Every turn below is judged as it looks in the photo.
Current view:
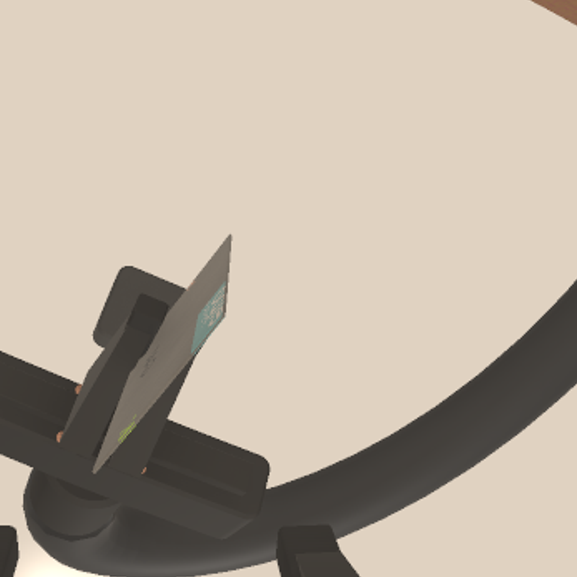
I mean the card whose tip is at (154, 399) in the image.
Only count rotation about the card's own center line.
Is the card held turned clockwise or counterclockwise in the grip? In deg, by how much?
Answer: Clockwise, 13°

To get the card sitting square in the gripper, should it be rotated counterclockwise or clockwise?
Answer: Counterclockwise

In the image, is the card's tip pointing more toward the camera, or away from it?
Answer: Toward
